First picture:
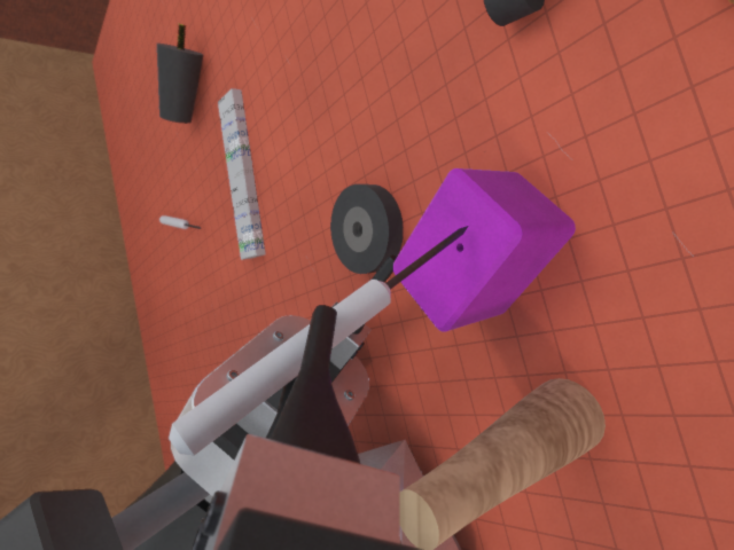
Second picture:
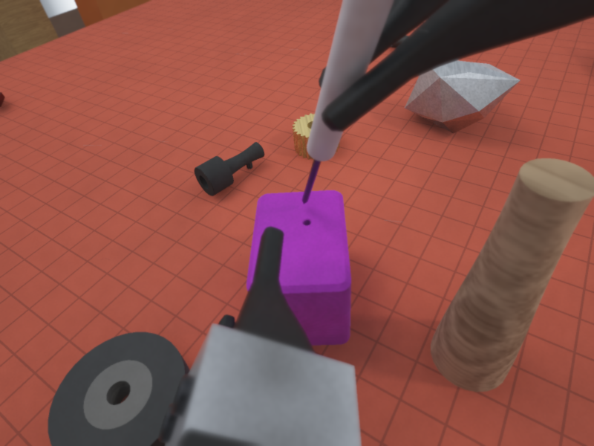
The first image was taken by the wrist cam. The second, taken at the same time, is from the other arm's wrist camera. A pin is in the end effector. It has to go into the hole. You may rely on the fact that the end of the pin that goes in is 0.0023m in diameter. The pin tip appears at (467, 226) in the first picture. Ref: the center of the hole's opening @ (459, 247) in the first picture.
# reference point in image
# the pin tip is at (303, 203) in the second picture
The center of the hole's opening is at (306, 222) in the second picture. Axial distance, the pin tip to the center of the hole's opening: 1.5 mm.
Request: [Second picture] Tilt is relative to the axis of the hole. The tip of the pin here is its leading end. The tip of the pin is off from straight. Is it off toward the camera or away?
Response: away

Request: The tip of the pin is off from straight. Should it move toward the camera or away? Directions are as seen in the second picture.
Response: toward

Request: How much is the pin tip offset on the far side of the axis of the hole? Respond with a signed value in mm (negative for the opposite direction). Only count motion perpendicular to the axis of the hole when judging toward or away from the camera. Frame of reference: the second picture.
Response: +8

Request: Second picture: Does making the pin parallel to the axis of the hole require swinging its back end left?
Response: Yes

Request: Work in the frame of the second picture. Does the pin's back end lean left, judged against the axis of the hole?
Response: No

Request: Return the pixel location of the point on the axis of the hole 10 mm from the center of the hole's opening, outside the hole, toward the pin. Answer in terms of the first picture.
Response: (438, 250)

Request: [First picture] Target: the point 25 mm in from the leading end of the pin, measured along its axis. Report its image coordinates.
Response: (410, 269)

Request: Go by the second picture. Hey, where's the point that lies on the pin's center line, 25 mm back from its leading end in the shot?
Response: (314, 169)

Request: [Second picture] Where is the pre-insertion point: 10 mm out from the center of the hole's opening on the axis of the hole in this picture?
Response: (304, 200)

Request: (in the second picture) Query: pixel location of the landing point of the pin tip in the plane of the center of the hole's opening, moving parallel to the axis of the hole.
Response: (304, 206)

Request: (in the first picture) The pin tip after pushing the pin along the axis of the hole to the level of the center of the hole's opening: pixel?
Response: (471, 226)

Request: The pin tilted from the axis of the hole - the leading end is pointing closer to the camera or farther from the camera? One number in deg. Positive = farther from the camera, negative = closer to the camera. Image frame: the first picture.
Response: -9

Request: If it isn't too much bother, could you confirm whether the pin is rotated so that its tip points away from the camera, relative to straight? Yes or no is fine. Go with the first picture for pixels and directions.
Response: No
